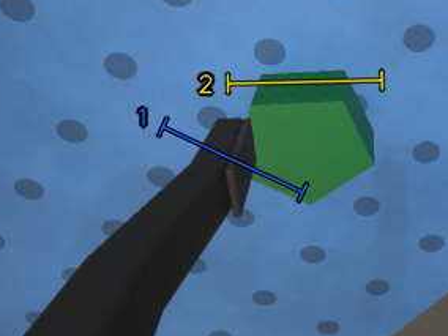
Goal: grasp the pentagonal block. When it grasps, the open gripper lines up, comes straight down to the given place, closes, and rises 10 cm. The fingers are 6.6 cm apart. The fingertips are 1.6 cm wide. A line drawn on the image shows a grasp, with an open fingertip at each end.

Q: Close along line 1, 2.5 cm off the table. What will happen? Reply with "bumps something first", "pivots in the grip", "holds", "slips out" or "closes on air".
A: closes on air
